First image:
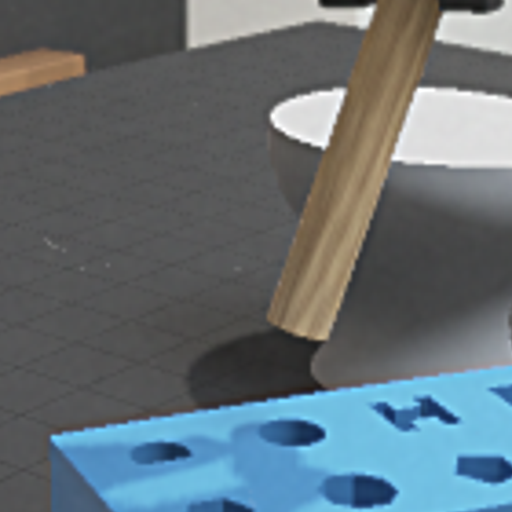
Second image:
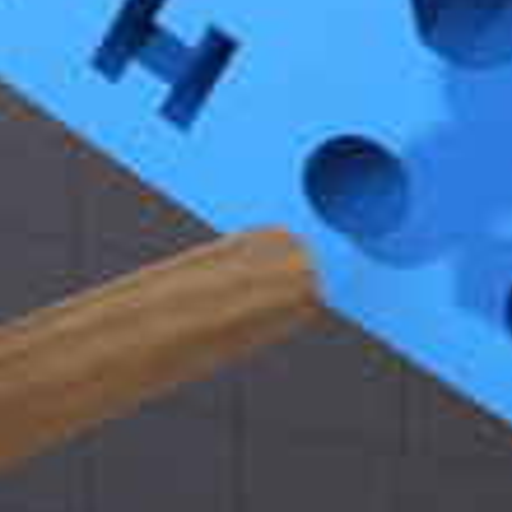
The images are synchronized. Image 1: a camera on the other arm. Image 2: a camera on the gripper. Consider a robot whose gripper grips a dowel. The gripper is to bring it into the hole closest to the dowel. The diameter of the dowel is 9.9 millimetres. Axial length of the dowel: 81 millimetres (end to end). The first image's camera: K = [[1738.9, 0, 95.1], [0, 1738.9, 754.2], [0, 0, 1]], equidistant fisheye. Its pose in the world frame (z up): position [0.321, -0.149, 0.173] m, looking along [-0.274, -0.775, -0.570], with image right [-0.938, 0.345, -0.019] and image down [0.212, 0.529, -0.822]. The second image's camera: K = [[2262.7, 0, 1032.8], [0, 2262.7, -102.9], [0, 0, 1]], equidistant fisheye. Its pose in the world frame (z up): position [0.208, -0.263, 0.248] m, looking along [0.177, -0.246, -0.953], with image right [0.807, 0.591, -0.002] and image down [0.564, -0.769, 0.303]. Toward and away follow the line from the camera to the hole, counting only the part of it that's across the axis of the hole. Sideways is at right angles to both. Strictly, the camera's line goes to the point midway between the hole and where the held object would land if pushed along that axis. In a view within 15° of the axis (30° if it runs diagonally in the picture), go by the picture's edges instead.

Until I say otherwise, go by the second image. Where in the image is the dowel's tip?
(272, 278)

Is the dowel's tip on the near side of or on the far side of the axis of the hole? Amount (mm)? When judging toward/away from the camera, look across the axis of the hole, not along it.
Far side, 3 mm

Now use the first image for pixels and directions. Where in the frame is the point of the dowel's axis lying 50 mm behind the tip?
(404, 23)

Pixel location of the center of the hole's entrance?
(292, 432)

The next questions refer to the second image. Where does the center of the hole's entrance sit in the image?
(356, 187)

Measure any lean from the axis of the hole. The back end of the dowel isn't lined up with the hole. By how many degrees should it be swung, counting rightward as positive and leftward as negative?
+19°

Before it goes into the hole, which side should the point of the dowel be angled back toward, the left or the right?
It should be angled back toward the left.

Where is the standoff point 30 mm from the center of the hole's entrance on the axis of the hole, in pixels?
(259, 339)

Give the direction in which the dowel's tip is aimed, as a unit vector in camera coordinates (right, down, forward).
[0.27, -0.10, 0.96]

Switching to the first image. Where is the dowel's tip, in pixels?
(297, 327)

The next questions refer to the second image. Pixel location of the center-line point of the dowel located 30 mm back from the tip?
(59, 371)

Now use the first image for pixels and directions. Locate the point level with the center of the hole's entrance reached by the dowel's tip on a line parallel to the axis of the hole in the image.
(293, 422)

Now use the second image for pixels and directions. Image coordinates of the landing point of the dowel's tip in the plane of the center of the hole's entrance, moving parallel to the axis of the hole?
(323, 200)

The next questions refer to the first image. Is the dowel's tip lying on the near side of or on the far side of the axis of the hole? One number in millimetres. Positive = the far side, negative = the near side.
+4
